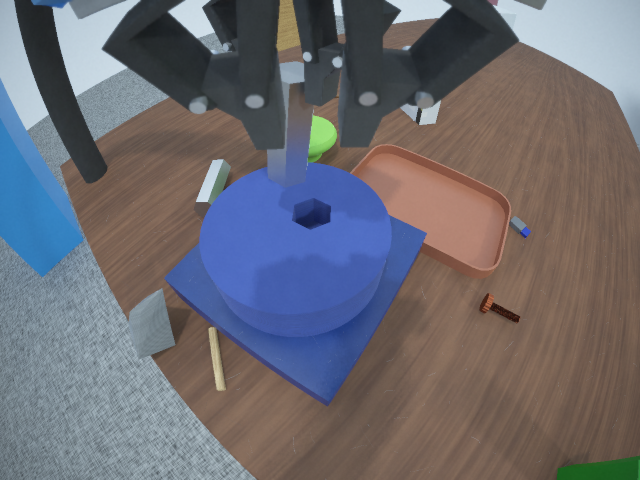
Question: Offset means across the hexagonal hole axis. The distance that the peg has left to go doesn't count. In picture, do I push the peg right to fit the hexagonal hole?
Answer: Yes

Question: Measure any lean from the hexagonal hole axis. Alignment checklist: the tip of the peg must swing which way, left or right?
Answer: right

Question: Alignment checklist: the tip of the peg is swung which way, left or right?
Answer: left

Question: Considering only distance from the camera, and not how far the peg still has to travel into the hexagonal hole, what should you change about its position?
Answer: Move it closer to the camera

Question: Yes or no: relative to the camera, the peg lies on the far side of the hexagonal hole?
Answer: Yes

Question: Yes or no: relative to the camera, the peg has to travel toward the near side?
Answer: Yes

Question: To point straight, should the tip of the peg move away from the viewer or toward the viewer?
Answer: toward
